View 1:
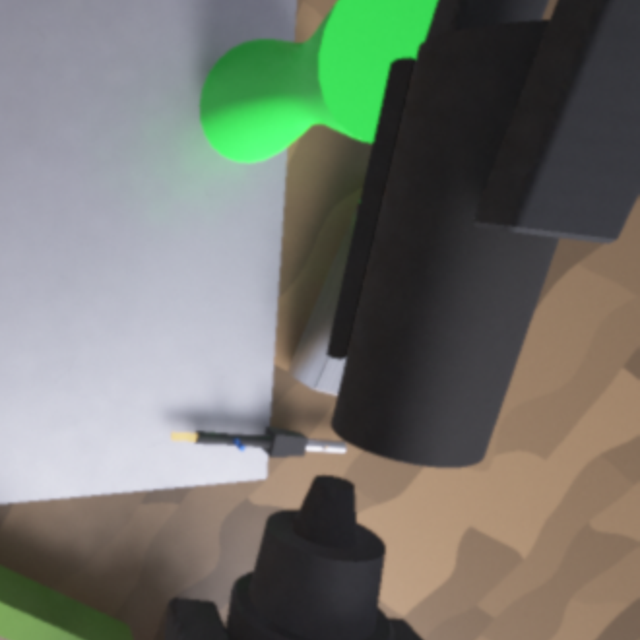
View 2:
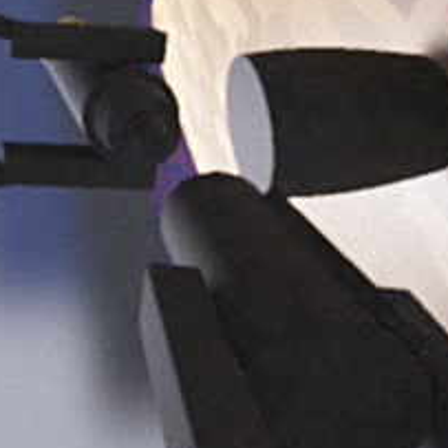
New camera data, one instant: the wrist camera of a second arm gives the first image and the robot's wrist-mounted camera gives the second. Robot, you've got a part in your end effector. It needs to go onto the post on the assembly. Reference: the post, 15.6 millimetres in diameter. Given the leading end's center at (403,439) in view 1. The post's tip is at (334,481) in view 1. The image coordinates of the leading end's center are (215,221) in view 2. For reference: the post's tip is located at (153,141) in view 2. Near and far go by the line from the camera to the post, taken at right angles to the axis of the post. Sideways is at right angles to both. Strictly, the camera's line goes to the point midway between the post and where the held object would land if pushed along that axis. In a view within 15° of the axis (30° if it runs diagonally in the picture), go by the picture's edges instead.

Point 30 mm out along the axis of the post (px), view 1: (383,235)
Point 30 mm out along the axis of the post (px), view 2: (209,203)
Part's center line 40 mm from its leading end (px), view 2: (302,354)
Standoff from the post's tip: 0.003 m
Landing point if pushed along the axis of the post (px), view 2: (210,215)
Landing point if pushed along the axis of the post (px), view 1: (398,458)

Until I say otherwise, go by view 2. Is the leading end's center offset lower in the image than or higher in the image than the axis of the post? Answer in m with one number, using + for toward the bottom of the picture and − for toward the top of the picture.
0.013
